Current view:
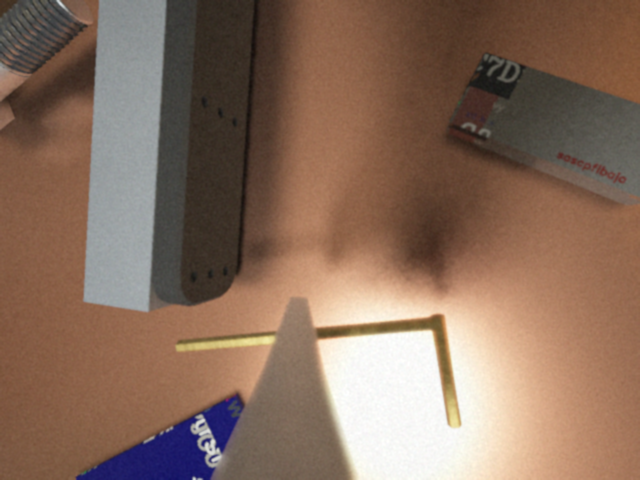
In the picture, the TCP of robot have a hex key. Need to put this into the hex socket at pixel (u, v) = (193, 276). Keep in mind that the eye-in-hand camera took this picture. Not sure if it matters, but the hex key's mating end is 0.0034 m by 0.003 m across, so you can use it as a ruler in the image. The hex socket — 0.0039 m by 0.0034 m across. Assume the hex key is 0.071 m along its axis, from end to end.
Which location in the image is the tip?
(179, 345)
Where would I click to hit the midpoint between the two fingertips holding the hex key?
(297, 329)
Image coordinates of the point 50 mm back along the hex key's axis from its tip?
(353, 330)
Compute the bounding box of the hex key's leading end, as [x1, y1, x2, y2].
[175, 340, 182, 351]
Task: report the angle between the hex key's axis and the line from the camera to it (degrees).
51°
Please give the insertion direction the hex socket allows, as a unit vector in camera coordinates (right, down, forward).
[-0.96, -0.08, 0.26]
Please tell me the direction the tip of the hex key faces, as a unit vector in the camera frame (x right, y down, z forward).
[-0.95, 0.16, 0.26]
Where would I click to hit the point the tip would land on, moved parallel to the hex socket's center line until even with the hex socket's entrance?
(165, 343)
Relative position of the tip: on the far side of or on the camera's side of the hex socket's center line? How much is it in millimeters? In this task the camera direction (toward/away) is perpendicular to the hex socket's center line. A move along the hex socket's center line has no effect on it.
Camera's side, 5.7 mm
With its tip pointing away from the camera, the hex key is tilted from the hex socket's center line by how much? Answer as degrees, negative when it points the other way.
4
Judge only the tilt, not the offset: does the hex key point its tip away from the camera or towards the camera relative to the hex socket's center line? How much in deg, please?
Away, 4°
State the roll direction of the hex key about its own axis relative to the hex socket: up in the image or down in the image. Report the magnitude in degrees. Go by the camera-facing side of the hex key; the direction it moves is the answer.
Can't tell exactly from this view: somewhere between 23° up and 13° down. I'd look again from closer, or from another side.
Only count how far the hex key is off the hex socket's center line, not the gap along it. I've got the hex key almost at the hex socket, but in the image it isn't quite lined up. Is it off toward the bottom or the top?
bottom
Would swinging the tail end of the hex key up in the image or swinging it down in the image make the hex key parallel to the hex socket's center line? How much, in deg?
Down, 13°
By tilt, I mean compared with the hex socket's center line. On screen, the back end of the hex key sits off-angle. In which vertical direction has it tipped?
Up
